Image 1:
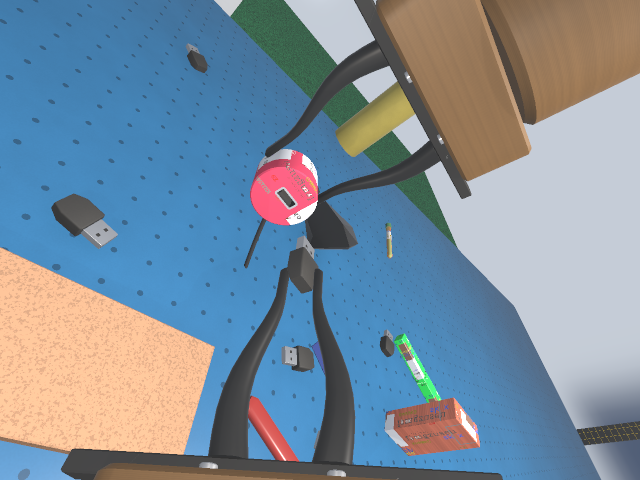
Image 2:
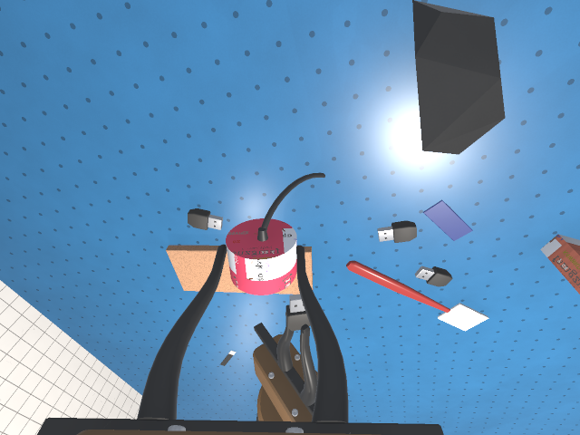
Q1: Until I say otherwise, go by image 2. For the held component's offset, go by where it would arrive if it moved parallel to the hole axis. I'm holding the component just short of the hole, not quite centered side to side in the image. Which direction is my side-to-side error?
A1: Rightward.
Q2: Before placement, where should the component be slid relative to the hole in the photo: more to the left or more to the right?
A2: It should be slid more to the left.
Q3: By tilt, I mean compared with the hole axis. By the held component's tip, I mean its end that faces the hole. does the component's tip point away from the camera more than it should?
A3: no
